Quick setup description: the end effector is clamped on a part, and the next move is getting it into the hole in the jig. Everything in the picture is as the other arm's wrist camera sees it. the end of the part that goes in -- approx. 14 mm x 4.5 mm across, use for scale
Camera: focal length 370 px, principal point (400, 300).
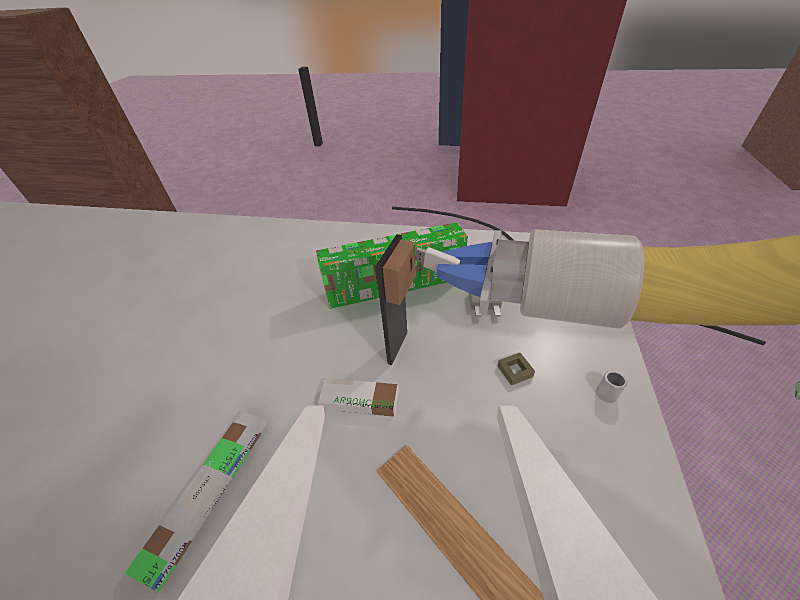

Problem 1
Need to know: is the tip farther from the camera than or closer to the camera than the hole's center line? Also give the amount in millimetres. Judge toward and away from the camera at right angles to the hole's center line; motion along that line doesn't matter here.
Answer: Unclear from this view: somewhere between 10.0 mm closer and 4.0 mm farther. I'd look again from closer, or from another side.
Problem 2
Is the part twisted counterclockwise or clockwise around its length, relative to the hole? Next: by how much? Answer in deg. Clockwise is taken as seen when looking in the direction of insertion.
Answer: Unclear from this view: probably between 10 degrees clockwise and 20 degrees counterclockwise. I'd look again from closer, or from another side.
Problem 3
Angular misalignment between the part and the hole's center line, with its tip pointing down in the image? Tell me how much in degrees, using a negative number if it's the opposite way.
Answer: -10
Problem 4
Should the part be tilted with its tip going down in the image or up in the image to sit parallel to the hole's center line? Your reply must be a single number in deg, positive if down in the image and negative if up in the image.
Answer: 10
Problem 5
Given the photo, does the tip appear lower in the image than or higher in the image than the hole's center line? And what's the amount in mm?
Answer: 10.5 mm higher
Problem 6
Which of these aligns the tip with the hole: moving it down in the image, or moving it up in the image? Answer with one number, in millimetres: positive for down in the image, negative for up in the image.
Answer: 10.5
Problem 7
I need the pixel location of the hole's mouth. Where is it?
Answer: (411, 264)
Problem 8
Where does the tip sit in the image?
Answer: (416, 253)
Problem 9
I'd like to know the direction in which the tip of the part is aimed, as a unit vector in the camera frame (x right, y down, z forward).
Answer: [-0.88, -0.39, 0.27]
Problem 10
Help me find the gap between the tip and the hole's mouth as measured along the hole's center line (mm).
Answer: 2.9
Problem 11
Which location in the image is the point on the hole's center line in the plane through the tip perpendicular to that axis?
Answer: (414, 264)
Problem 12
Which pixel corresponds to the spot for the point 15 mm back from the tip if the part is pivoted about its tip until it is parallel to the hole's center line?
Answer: (432, 256)
